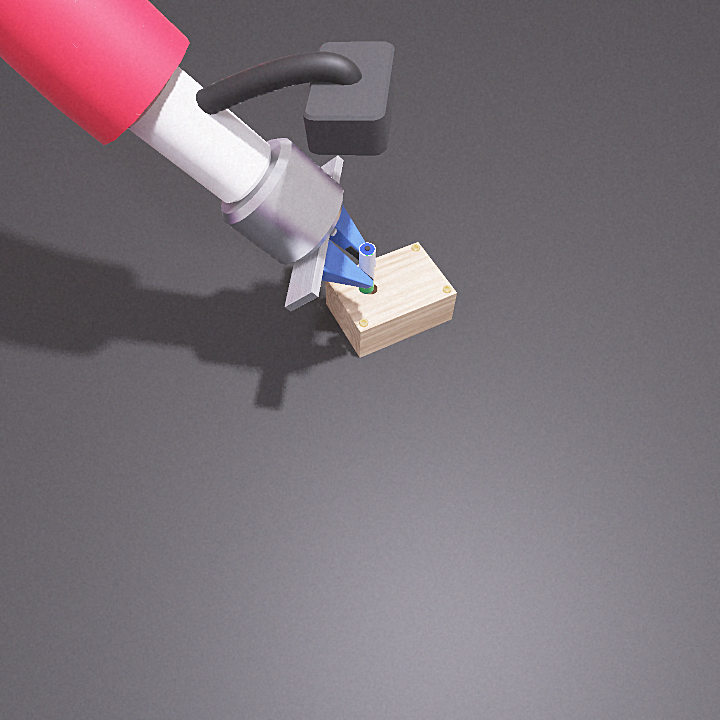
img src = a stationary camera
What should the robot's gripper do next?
Tilt the grasped battery's rear end 6 deg farther from the camera, pivoting on its tip. Move the grasped battery 3.0 mm right and 28.2 mm farther from the camera. Then slide it straight in.
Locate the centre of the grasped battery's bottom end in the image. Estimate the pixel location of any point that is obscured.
(365, 288)
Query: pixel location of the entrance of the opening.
(370, 288)
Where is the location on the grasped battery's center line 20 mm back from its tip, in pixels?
(366, 271)
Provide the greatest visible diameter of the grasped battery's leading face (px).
15
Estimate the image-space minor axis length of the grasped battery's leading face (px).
12
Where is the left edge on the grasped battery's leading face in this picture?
(358, 287)
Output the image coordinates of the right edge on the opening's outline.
(377, 289)
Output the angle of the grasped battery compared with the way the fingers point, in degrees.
45
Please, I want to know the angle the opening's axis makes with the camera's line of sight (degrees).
40
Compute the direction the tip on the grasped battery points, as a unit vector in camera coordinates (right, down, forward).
[-0.01, 0.47, 0.88]
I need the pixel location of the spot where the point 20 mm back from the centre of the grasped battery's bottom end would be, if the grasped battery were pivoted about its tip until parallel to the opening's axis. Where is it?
(366, 268)
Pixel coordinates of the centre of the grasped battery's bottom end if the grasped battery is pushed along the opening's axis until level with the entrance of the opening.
(364, 318)
